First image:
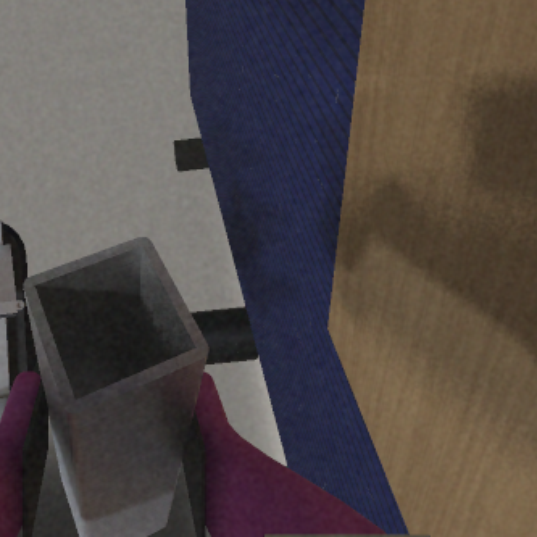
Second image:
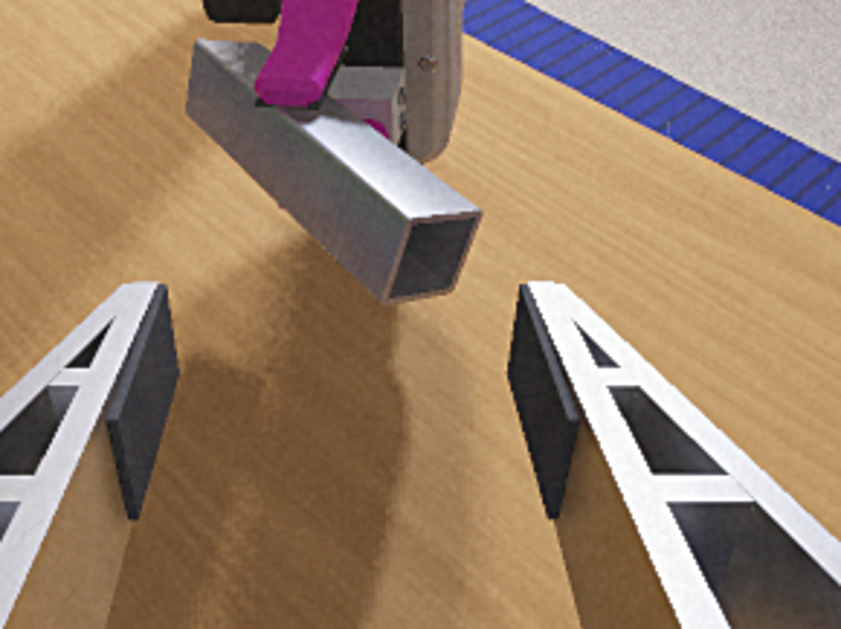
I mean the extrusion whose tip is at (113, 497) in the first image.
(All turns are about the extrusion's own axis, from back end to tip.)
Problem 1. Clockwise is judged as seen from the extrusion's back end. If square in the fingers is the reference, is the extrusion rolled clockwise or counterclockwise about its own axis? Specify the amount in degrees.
Counterclockwise, 23 degrees
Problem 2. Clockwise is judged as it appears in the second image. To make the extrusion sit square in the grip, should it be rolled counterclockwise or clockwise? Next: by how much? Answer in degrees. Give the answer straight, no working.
Counterclockwise, 23 degrees
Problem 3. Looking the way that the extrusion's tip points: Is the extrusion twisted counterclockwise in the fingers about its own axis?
Yes
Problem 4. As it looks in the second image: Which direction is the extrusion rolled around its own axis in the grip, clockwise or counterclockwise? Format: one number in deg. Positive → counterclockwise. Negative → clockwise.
-23
